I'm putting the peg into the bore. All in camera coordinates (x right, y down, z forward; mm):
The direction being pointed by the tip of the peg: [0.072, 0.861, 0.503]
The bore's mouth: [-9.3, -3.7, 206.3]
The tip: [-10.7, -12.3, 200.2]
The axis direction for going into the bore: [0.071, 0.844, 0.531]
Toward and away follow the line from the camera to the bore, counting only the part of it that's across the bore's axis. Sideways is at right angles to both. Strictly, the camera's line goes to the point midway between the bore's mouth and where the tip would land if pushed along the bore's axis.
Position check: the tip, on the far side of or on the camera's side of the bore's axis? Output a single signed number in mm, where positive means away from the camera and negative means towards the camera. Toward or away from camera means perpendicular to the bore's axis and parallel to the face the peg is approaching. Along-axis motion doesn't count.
-0.5
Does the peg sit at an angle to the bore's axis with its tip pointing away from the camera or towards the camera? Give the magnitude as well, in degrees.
towards, 2 deg
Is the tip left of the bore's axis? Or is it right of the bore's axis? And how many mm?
left, 0.7 mm
